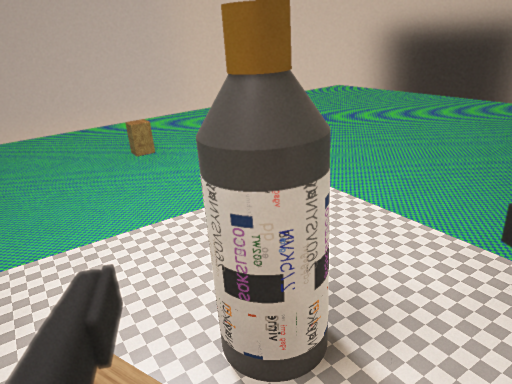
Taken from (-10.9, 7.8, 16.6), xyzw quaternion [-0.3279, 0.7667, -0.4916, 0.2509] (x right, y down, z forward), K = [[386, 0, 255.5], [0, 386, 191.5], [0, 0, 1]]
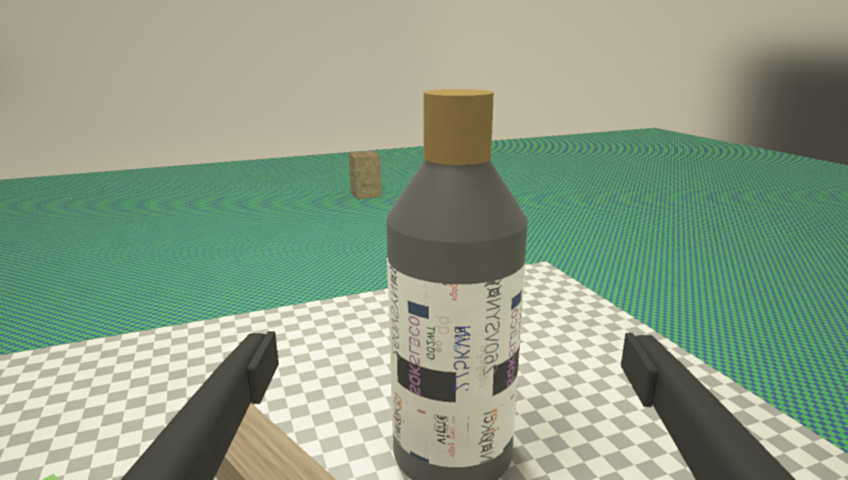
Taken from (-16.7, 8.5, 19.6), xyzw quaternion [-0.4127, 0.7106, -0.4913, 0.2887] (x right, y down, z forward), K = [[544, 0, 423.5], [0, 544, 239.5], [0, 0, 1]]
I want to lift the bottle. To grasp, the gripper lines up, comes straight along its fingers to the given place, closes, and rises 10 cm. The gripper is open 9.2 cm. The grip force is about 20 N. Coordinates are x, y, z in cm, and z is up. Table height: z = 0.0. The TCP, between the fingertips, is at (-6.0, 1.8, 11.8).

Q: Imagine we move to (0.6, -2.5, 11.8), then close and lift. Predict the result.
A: It slips out as the fingers close.

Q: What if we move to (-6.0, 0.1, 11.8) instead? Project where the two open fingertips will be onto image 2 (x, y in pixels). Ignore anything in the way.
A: (338, 331) and (665, 332)

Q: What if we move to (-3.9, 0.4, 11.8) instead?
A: (302, 304) and (599, 305)

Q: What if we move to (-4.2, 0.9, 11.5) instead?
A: (291, 322) and (592, 323)

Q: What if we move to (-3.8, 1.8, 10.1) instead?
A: (263, 362) and (558, 364)

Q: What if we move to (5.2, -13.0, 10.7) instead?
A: (484, 204) and (647, 204)

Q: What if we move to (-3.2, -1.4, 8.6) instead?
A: (353, 364) and (611, 366)

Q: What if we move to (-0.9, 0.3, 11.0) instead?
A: (282, 291) and (536, 292)

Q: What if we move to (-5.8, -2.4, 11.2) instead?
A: (410, 324) and (709, 326)
